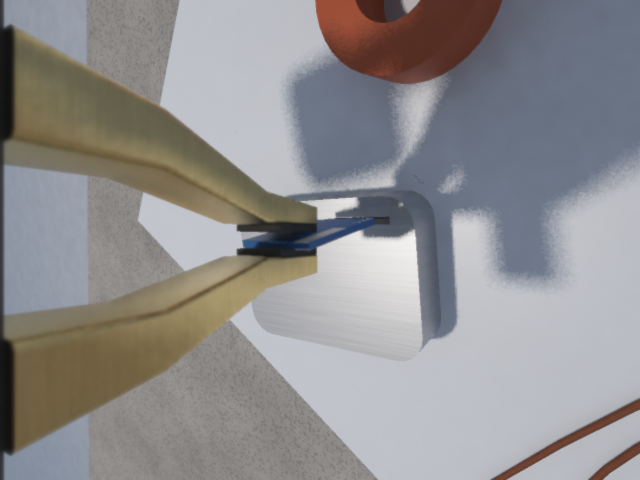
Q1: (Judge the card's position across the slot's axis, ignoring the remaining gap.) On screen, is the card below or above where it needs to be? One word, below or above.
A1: above
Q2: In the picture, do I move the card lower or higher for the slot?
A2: Move it lower in the picture.
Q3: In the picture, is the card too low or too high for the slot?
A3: It's too high in the picture.
